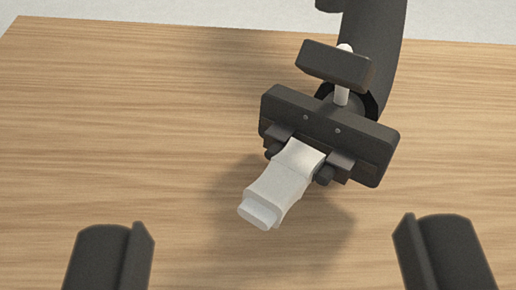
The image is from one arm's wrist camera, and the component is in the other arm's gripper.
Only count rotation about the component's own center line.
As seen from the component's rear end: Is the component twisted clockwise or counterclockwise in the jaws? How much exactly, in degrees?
counterclockwise, 4°

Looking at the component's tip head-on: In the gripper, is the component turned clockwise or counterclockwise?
clockwise
